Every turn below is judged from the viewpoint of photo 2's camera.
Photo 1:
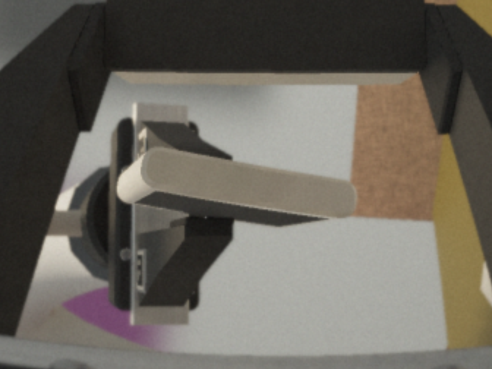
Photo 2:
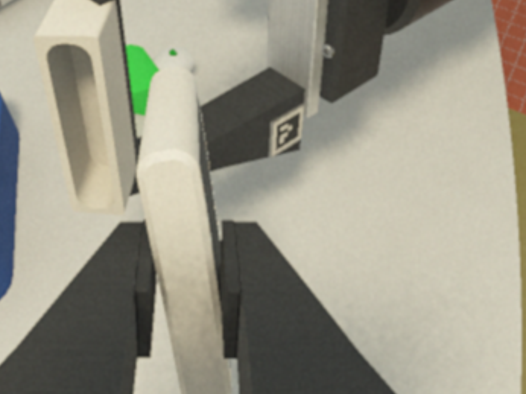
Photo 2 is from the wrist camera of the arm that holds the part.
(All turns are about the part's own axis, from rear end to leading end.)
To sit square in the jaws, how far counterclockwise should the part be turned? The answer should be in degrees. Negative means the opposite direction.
-9
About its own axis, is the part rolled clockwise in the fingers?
no
